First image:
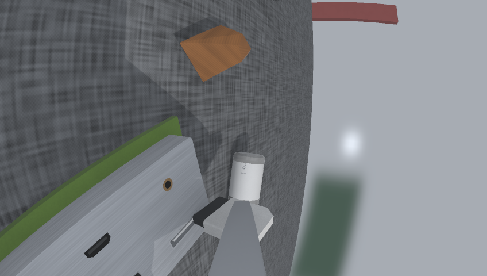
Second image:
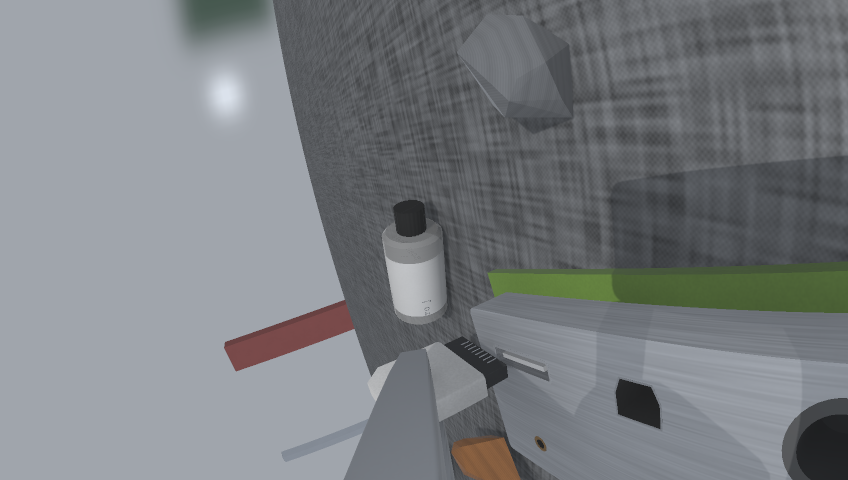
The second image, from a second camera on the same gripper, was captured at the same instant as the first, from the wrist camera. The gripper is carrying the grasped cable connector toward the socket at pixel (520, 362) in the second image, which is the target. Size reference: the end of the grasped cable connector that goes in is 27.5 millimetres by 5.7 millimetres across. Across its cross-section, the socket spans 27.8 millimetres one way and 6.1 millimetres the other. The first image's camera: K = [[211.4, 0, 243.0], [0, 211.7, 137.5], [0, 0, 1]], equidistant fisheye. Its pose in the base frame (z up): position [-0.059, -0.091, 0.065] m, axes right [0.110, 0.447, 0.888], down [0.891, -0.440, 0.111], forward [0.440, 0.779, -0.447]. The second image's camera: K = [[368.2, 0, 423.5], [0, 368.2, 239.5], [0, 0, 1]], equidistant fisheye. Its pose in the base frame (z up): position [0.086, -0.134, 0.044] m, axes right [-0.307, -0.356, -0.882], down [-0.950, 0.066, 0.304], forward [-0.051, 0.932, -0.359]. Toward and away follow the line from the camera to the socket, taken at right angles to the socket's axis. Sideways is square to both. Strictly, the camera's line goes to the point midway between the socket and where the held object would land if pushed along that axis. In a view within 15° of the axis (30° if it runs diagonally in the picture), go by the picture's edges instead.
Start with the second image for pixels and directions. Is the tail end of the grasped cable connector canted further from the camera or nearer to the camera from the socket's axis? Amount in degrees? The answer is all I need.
nearer, 2 deg
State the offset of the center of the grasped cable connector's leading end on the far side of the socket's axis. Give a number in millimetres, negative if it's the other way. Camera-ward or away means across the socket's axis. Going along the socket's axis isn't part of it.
17
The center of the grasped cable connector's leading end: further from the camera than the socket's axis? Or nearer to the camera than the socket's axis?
further
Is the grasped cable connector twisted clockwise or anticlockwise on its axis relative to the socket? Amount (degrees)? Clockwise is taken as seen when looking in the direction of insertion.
clockwise, 13 deg
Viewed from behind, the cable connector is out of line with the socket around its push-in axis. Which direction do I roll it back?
Counterclockwise
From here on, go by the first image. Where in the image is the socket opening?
(186, 228)
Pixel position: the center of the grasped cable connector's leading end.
(206, 208)
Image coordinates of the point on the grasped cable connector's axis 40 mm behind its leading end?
(264, 229)
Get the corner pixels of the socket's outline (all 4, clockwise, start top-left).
(198, 210), (200, 216), (173, 248), (169, 241)
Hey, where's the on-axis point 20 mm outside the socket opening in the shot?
(214, 240)
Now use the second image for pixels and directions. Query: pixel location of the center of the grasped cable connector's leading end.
(483, 355)
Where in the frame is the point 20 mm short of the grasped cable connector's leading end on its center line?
(435, 379)
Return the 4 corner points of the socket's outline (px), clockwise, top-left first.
(494, 346), (545, 364), (550, 381), (498, 361)
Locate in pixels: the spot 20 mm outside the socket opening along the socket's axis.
(466, 392)
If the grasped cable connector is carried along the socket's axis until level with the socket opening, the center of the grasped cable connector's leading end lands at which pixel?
(489, 352)
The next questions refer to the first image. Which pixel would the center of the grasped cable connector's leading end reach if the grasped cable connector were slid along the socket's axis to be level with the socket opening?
(203, 207)
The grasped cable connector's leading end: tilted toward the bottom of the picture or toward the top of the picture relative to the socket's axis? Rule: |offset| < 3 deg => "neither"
neither
